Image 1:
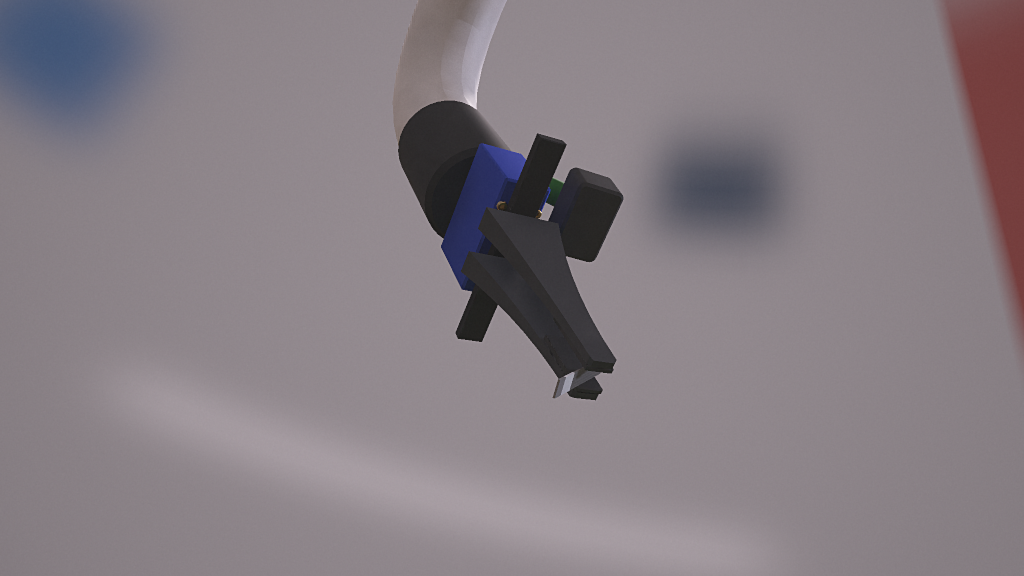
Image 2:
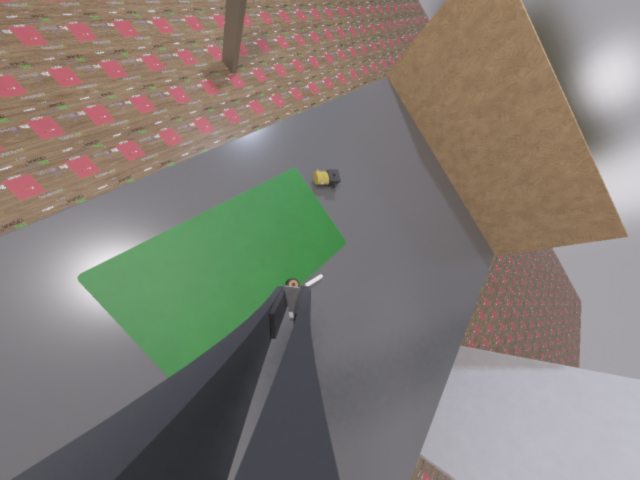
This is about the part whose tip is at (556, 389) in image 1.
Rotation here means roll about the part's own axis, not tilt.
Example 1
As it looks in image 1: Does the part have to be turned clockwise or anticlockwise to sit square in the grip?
clockwise
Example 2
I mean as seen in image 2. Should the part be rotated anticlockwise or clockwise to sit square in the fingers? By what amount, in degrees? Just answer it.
anticlockwise, 9 deg
